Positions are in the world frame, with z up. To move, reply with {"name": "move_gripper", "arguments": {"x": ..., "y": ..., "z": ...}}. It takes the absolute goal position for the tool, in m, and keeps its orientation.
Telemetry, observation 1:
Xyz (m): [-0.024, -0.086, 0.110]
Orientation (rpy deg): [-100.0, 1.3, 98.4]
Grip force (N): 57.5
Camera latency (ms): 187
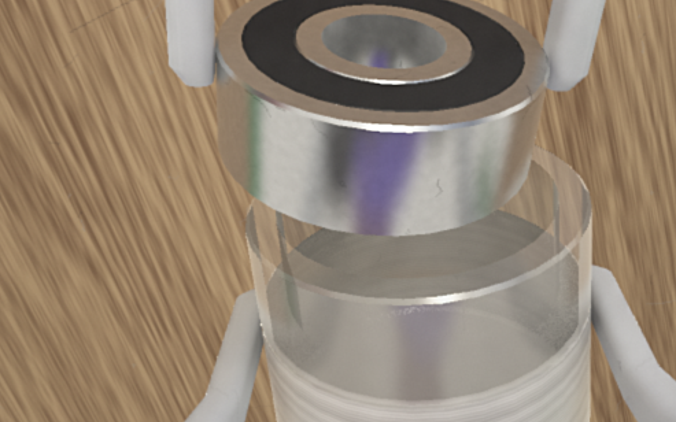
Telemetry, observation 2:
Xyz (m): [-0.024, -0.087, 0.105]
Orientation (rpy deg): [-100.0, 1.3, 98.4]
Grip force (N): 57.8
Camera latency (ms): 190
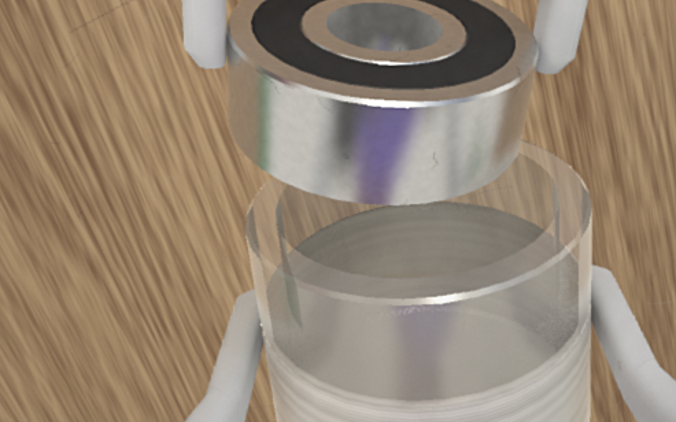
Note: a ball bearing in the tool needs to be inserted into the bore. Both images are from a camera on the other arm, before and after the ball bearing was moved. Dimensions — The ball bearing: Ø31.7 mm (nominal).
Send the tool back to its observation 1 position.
{"name": "move_gripper", "arguments": {"x": -0.024, "y": -0.086, "z": 0.110}}
